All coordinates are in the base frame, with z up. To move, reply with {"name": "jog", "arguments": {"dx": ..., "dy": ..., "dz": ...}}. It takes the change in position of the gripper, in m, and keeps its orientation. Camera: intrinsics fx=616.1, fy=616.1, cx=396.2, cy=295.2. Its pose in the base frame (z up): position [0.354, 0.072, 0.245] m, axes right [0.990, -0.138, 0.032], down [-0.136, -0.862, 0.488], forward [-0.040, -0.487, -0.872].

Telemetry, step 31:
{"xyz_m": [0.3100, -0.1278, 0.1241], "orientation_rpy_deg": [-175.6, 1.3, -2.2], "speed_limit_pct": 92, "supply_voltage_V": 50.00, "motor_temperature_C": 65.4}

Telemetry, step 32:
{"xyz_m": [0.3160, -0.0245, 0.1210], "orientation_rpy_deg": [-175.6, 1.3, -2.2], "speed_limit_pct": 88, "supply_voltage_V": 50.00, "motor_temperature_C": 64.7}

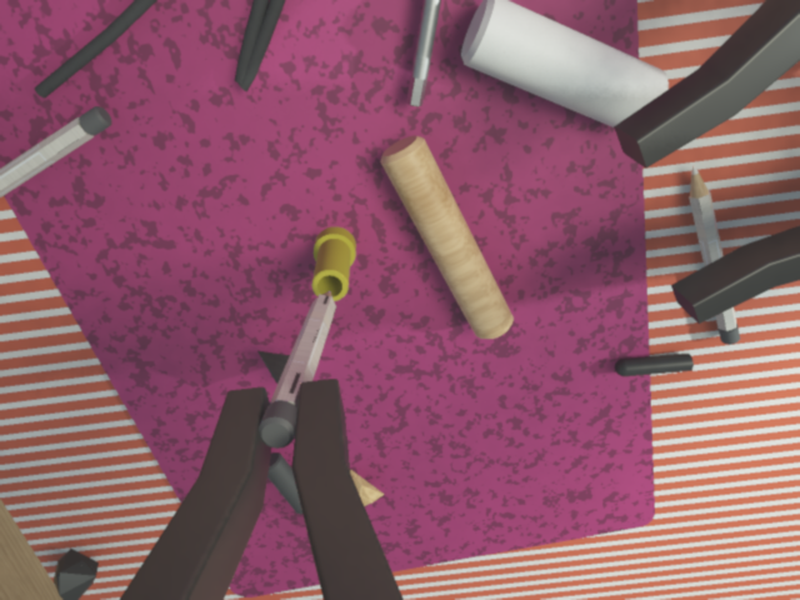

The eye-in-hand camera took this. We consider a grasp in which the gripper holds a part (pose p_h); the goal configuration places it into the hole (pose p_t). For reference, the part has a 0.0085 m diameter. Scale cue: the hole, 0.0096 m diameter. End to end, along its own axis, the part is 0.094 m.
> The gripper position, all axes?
[0.3160, -0.0245, 0.1210]
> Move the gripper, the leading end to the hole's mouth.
{"name": "jog", "arguments": {"dx": -0.0002, "dy": -0.0011, "dz": -0.0066}}
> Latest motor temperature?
64.7 C
